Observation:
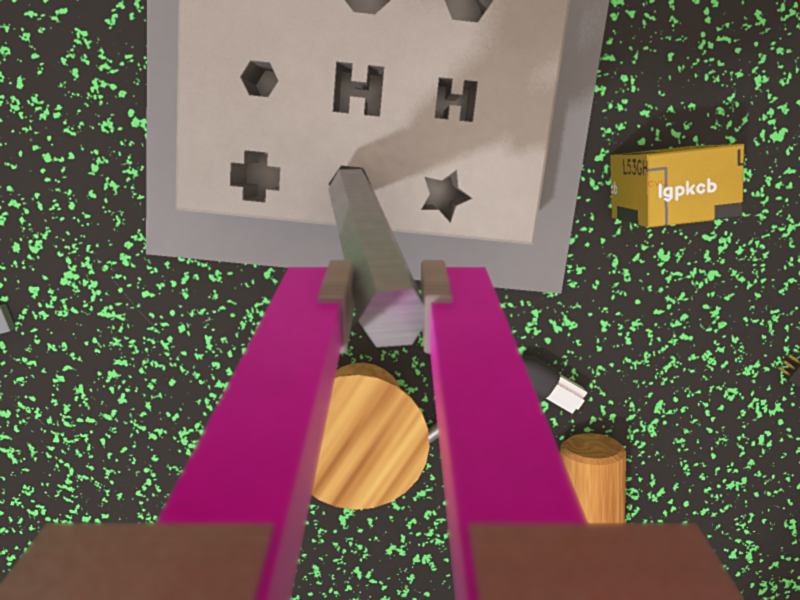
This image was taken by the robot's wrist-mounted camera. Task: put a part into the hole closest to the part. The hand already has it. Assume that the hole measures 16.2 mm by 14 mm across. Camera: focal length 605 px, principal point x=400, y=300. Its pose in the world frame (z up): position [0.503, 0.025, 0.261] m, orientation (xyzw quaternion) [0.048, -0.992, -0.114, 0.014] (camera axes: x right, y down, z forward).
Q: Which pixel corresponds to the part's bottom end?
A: x=350, y=188

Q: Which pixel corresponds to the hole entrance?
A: x=350, y=186

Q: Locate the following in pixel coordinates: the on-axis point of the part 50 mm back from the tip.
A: x=369, y=243

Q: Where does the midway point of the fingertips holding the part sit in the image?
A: x=387, y=285

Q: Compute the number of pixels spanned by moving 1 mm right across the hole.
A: 2.8

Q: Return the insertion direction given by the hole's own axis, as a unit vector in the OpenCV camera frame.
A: [-0.02, -0.23, 0.97]

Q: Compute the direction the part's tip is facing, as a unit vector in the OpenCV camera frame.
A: [-0.17, -0.45, 0.87]

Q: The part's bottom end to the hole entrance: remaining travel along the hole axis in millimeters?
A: Unclear from nearly end-on: probably 0 to 20 mm. A side view would help.

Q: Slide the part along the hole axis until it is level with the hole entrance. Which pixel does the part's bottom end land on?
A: x=352, y=186

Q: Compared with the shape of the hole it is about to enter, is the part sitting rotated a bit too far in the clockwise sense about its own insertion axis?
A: No

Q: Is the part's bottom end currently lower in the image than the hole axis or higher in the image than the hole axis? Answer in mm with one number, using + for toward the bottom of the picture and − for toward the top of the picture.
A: 0

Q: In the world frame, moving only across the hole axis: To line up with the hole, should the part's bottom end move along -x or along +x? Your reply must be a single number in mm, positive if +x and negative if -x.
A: 1

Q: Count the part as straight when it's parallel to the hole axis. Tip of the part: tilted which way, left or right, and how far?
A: 9.0° to the left

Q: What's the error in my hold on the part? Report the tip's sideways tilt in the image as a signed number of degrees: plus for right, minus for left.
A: -9.0°

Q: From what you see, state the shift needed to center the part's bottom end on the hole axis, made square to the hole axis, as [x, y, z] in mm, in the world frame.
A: [0.8, -0.1, 0.0]

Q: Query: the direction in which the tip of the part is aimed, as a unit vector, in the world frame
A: [0.18, -0.23, -0.96]

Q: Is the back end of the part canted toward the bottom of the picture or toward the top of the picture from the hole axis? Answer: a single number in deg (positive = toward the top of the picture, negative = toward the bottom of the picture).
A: -14.0

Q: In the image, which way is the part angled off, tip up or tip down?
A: Tip up
